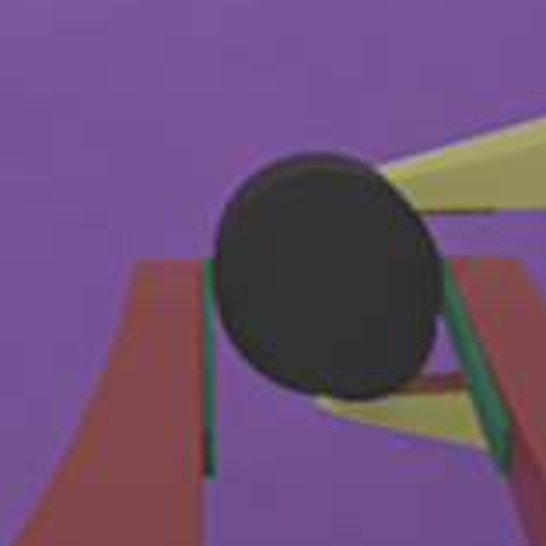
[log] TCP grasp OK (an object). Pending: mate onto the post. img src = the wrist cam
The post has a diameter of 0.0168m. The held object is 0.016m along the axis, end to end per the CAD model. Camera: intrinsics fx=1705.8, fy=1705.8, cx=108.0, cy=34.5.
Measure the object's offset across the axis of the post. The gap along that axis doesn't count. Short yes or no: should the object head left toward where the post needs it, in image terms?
No
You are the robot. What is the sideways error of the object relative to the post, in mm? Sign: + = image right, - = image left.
-4.1 mm
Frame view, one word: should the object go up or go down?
down
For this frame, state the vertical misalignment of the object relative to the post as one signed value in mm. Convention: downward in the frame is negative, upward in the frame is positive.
+7.0 mm
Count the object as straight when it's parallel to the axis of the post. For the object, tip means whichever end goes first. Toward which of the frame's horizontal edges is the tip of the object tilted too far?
Toward the top edge
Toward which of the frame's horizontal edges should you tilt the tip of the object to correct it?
Toward the bottom edge
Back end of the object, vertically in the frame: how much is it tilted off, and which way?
4°, down
